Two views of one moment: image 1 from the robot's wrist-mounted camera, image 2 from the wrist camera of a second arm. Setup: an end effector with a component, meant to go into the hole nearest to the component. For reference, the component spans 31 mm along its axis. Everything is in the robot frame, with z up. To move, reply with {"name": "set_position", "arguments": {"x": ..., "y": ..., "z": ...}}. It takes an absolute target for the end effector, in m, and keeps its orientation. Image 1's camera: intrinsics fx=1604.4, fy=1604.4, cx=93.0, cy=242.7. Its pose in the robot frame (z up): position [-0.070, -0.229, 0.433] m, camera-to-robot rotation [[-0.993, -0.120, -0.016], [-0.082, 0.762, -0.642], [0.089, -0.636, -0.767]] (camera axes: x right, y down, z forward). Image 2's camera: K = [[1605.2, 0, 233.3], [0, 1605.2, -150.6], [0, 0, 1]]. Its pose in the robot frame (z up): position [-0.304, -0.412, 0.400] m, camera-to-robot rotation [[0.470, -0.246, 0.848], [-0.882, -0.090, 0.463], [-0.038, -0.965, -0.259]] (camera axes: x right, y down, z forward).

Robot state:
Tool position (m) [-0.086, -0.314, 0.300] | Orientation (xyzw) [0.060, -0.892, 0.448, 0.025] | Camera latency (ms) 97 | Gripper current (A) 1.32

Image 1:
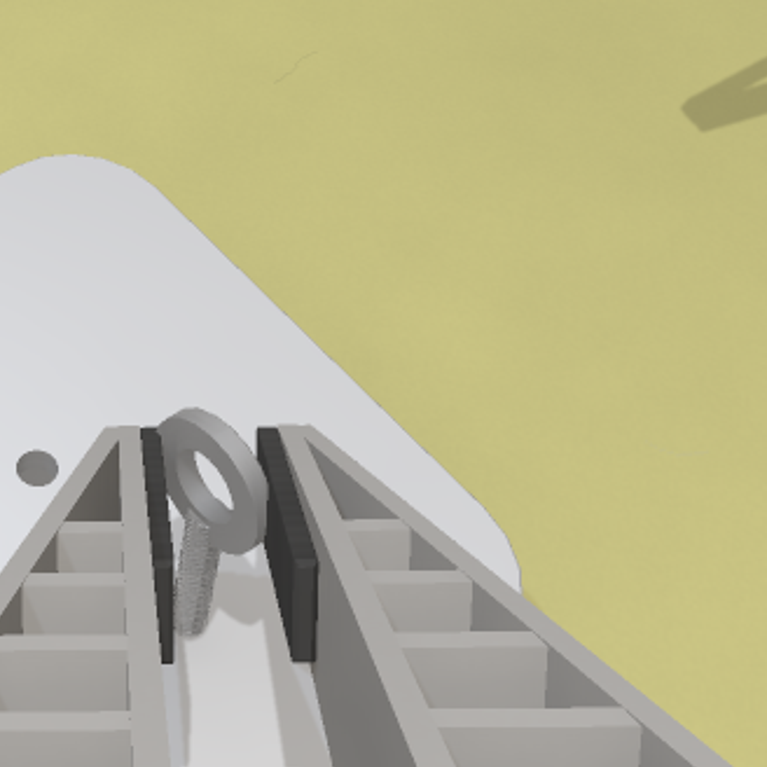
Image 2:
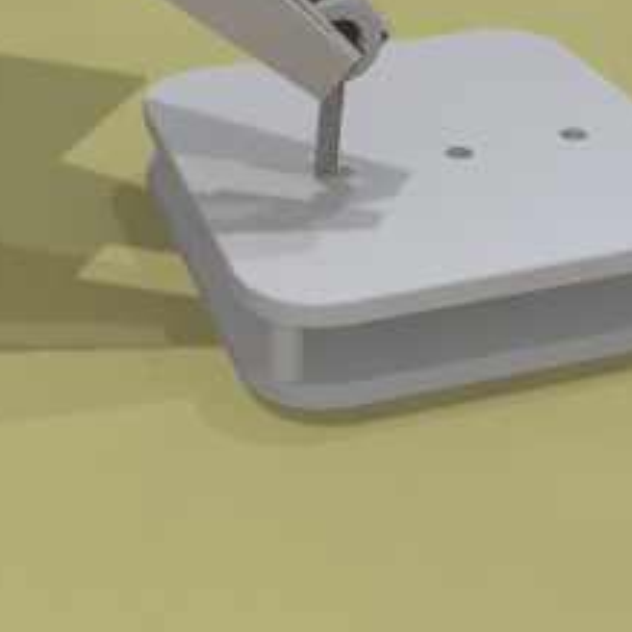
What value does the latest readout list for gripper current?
1.32 A
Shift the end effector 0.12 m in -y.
{"name": "set_position", "arguments": {"x": -0.086, "y": -0.434, "z": 0.300}}
